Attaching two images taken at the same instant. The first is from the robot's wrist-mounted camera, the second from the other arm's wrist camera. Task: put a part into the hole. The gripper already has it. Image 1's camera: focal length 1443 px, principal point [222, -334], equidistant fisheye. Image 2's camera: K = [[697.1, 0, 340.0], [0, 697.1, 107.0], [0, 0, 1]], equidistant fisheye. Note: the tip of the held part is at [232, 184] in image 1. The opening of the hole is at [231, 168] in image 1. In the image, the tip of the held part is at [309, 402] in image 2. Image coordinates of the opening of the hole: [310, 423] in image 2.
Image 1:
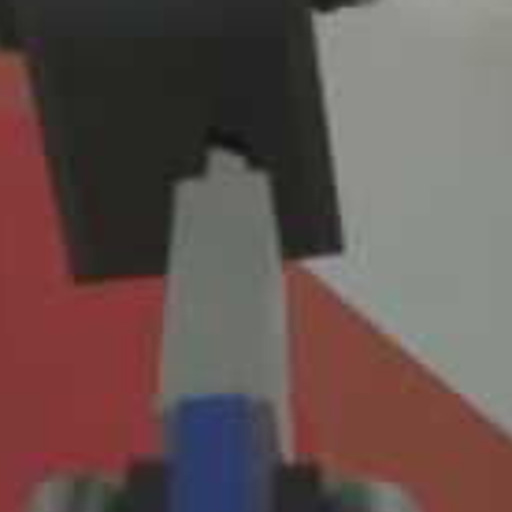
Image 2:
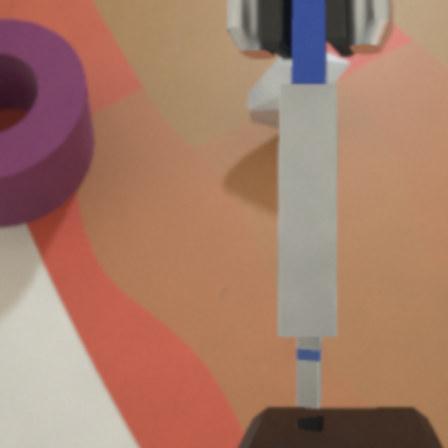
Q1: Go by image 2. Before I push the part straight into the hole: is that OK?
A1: Yes. It's lined up and straight, so guide it straight in.
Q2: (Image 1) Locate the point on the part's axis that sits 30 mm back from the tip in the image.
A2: [226, 503]
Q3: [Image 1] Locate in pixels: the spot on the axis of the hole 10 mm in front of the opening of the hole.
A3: [229, 248]
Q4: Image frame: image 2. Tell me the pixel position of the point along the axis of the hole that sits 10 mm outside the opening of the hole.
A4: [309, 314]
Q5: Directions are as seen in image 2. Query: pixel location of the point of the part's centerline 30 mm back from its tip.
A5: [310, 71]
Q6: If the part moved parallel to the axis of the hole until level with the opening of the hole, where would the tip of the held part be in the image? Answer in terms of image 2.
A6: [309, 423]
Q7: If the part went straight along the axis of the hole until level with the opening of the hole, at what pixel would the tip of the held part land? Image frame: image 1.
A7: [232, 169]
